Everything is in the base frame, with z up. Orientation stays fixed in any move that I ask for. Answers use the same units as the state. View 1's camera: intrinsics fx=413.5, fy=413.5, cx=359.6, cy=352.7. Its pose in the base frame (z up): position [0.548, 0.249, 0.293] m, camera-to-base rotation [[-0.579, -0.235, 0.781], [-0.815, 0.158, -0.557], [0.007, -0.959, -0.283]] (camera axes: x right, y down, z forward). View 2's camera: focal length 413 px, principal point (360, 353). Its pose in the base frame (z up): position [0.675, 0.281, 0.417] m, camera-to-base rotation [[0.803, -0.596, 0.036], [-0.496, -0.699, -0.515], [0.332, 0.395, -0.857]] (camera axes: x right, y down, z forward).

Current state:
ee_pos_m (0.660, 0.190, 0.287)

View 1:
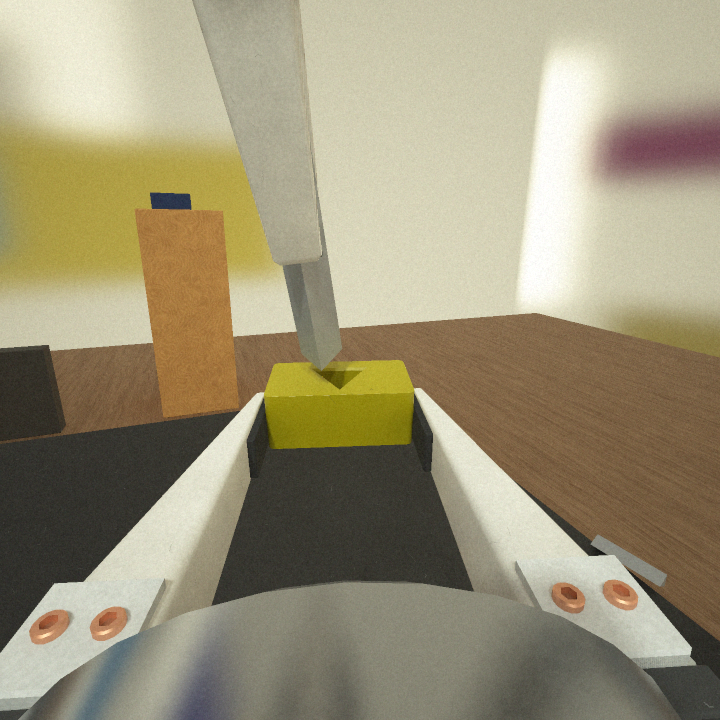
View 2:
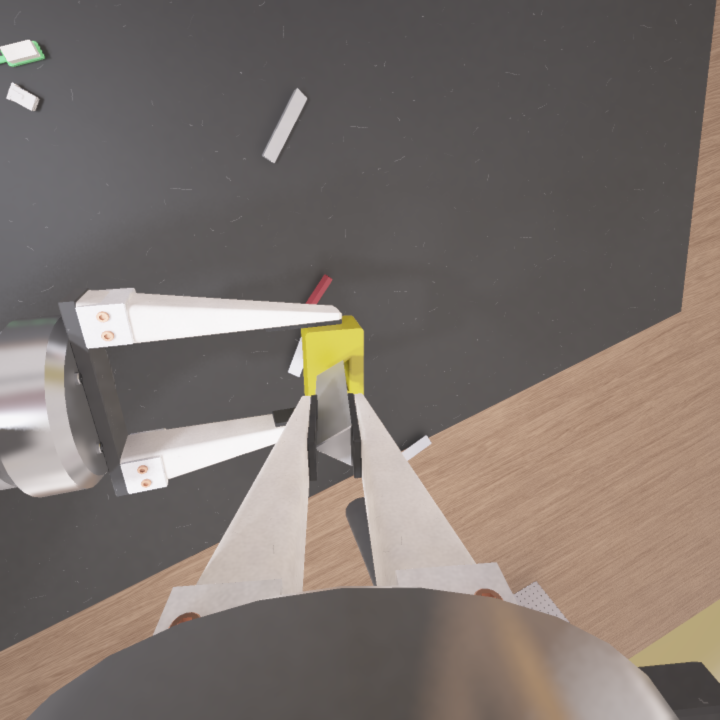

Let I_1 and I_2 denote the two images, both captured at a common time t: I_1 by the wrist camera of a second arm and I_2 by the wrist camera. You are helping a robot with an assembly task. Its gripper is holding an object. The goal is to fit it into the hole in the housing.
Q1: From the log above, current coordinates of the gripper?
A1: (0.660, 0.190, 0.287)
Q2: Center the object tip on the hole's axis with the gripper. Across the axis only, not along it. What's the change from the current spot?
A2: (0.000, -0.007, 0.000)
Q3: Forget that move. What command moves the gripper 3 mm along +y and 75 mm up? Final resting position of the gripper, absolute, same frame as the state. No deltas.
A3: (0.660, 0.193, 0.362)
